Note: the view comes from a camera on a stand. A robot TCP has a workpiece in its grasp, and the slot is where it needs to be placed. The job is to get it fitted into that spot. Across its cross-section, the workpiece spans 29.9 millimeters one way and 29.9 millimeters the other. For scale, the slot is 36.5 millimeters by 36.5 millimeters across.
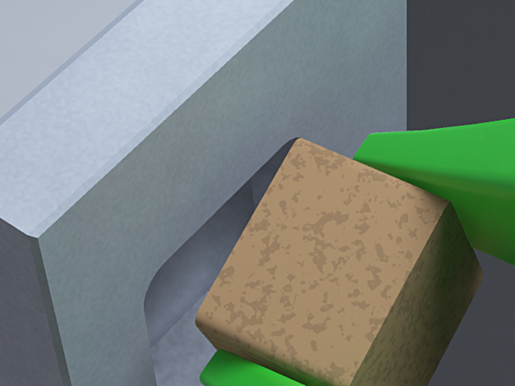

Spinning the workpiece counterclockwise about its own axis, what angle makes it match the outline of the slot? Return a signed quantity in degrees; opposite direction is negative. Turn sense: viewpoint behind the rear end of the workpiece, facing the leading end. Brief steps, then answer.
Across its leading end, its midline runs from [222, 356] to [324, 176]
Matched to the slot, that would run from [215, 339] to [328, 194]
So it's rolled about 19° counterclockwise
So: -19

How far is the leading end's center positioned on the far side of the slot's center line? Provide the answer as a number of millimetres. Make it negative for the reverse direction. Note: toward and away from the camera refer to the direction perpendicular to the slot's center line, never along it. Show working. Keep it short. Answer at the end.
Leading end at [273, 264], slot at [234, 280]
Gap along the axis ≈ 8.3 mm
Pushed straight in, it lands at [228, 237]
Its miss has a component of 26.8 px toward the camera
Scale that way ≈ 2.93 px/mm
Offset = 26.8 / 2.93 = 9.1 mm
So: -9.1

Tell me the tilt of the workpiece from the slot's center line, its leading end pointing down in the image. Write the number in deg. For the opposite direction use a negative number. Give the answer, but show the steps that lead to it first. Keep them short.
Leading end at [273, 264]
20 mm back along its center line: [395, 320]
If it were straight, that would be at [387, 333]
The difference has a component of 15.4 px up in the image
At about 7.29 px/mm, that's 15.4 / 7.29 = 2.1 mm
Its rear end leans asin(2.1 / 20) = 6° that way, so its leading end points down in the image
So: 6

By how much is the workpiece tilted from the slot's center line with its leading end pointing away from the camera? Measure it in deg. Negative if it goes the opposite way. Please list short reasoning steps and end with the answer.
If it were straight, the workpiece would be seen about 66° from end-on
It's seen about 68° from end-on
Its rear end leans 68 - 66 = 2° away from the camera, so its leading end points toward the camera
So: -2
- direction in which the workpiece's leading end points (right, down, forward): [-0.85, -0.35, 0.38]
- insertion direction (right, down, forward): [-0.80, -0.43, 0.42]
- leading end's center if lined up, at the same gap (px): [278, 307]
